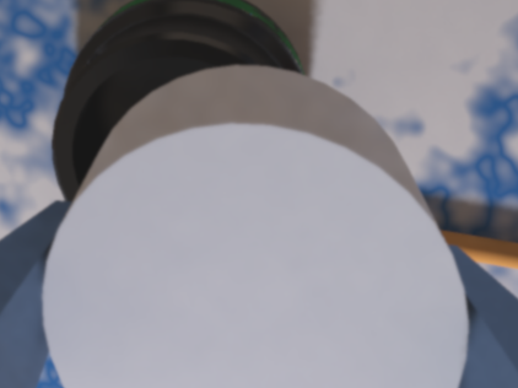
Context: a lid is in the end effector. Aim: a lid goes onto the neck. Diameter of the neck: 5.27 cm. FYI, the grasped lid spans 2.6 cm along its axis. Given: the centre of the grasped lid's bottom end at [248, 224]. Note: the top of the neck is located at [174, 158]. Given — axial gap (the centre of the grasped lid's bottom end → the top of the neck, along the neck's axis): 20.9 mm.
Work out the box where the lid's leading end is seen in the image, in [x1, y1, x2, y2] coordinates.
[87, 65, 419, 372]
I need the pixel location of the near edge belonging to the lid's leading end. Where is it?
[271, 66]
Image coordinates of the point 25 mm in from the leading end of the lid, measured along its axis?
[247, 320]
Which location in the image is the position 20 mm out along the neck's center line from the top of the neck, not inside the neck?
[161, 207]
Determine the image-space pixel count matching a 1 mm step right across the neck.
4.9
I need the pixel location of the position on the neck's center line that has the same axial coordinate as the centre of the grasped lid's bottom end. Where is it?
[161, 209]
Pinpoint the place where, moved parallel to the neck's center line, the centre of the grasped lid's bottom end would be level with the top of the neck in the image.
[249, 170]
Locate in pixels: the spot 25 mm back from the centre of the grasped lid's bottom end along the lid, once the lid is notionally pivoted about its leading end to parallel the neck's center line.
[247, 320]
